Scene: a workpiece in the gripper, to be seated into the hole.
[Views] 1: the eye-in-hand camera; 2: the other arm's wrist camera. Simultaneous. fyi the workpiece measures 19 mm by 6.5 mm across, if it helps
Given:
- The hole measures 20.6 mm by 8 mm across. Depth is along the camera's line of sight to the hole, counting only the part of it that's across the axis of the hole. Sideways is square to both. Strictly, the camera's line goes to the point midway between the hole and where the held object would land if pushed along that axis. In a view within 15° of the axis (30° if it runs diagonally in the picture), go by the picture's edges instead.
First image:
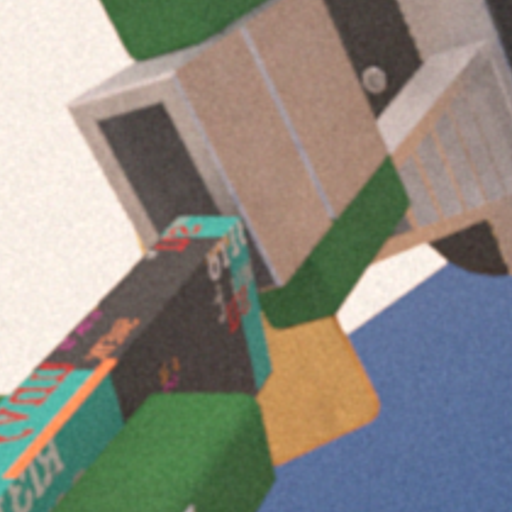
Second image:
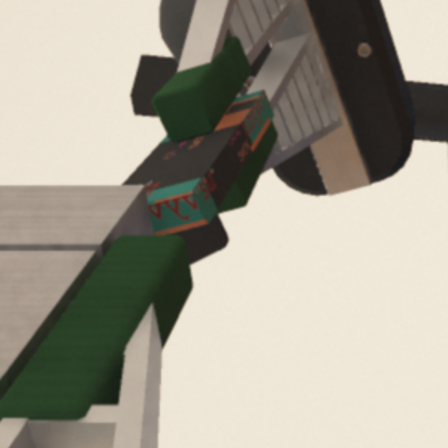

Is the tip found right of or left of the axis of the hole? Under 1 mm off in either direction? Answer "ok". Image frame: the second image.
Right
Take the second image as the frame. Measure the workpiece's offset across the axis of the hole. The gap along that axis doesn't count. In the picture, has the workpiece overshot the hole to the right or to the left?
It has overshot to the right.
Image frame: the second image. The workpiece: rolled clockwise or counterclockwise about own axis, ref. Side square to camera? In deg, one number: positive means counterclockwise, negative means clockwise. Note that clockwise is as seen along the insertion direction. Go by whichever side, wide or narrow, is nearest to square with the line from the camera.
+34
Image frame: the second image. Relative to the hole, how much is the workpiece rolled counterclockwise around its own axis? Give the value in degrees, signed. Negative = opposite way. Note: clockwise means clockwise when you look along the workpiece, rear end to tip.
-16
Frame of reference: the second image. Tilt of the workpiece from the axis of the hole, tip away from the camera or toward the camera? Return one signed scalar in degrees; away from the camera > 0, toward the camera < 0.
0
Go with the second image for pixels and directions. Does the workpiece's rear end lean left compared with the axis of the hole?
No
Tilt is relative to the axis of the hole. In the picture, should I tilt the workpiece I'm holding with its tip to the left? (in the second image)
No
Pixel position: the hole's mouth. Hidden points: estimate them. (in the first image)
(176, 199)
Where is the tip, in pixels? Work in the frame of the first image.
(229, 295)
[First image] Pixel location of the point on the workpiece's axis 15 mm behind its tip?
(181, 357)
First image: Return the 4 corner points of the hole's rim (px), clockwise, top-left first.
(95, 121), (162, 100), (252, 273), (188, 290)
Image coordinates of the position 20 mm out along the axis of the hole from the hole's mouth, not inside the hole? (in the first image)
(94, 271)
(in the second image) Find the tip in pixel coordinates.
(149, 221)
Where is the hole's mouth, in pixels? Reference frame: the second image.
(75, 219)
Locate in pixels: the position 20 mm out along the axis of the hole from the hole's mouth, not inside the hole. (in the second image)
(117, 170)
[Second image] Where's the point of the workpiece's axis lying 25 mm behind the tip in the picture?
(192, 165)
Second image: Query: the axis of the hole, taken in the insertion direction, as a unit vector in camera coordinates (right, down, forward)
[0.00, 0.48, -0.88]
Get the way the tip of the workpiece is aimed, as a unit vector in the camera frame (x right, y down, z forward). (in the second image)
[-0.02, 0.46, -0.89]
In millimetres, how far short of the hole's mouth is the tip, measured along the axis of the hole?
2.9 mm
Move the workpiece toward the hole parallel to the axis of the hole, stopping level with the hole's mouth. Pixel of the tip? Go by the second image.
(144, 229)
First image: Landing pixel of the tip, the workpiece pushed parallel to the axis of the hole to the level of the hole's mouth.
(238, 284)
